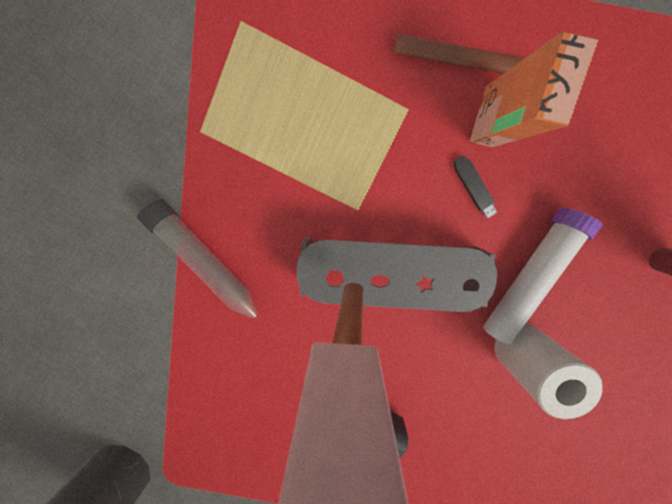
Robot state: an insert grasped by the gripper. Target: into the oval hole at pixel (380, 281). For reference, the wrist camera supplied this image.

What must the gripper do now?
Swing the insert's back end 4° right, pivoting on its leading end. Move the insert 0.0163 m right and 0.0060 m away from the camera. Then push it straight in.
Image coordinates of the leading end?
(353, 288)
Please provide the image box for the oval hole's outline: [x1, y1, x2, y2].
[370, 275, 389, 287]
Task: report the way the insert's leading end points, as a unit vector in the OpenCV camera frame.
[0.10, -0.21, 0.97]
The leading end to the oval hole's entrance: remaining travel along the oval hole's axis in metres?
0.0203 m
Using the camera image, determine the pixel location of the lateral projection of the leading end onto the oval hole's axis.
(383, 292)
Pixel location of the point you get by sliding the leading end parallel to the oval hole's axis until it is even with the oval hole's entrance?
(352, 278)
